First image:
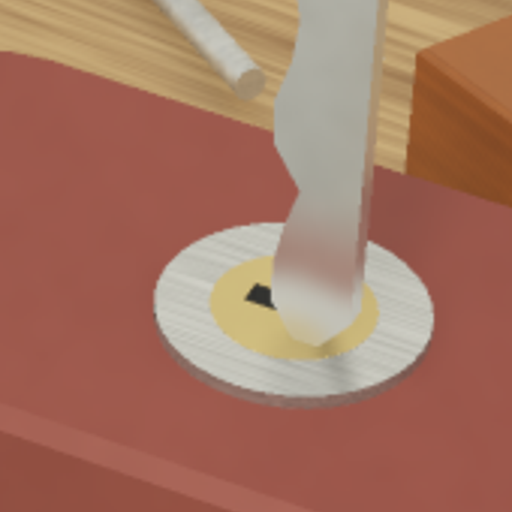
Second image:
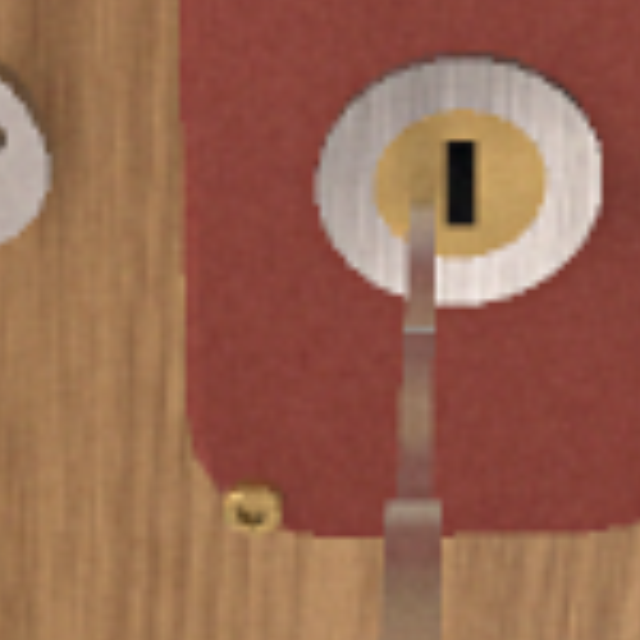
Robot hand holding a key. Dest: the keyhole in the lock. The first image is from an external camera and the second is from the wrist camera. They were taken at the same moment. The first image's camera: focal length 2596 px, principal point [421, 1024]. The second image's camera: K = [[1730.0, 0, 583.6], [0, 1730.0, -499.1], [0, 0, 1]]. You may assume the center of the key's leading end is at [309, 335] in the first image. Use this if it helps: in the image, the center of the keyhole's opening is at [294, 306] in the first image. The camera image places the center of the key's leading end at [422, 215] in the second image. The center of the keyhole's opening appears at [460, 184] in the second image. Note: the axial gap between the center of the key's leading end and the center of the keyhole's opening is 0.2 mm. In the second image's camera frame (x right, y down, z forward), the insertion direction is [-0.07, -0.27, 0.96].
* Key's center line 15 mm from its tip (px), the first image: [321, 167]
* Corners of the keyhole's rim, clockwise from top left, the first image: [256, 283], [346, 313], [333, 330], [243, 300]
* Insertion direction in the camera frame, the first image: [-0.09, 0.61, 0.78]
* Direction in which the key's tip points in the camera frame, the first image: [-0.09, 0.61, 0.78]
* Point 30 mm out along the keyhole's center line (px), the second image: [461, 507]
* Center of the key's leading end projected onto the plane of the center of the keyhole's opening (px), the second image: [422, 213]
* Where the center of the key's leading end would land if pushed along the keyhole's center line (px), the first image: [309, 336]
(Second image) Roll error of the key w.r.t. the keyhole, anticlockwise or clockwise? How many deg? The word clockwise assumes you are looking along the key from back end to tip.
0°
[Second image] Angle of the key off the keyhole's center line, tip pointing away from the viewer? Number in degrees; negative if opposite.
0
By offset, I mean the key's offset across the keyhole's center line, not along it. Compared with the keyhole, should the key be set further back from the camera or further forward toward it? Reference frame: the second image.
Further forward
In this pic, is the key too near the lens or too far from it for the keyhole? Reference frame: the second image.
Too far
